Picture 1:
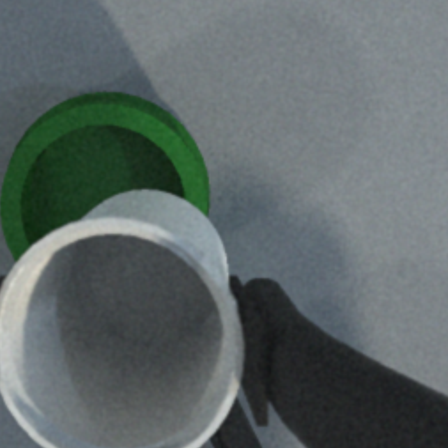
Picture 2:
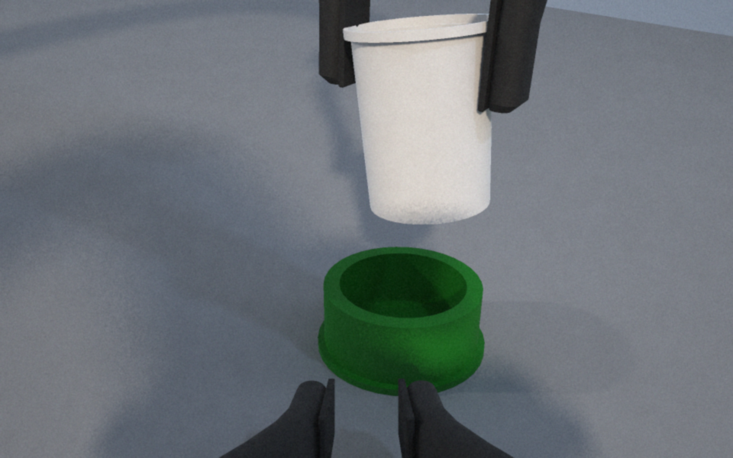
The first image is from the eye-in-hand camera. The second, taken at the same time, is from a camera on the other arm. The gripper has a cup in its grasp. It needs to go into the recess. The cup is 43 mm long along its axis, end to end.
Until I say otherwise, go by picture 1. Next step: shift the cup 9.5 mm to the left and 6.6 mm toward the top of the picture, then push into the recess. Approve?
Not yet. Swing the cup's tail end 6 degrees to the right, pivoting on its leading end. Then make that move, and guide it straight in.
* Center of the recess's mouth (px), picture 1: [103, 207]
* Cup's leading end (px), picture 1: [146, 270]
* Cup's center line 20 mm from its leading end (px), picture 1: [133, 300]
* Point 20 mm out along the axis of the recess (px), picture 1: [97, 224]
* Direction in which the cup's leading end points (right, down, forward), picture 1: [0.14, -0.01, 0.99]
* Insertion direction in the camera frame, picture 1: [0.03, 0.00, 1.00]
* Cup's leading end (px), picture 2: [429, 201]
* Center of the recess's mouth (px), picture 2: [402, 282]
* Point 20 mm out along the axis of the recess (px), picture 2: [405, 218]
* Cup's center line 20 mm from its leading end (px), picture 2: [425, 122]
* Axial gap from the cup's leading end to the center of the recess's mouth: 29.4 mm
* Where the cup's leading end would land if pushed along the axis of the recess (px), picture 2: [423, 302]
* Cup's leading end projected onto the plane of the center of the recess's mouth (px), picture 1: [146, 238]

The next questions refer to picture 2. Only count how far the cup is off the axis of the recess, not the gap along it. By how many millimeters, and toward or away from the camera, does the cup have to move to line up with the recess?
9.9 mm away from the camera.

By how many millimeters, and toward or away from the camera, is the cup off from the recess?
9.9 mm toward the camera.
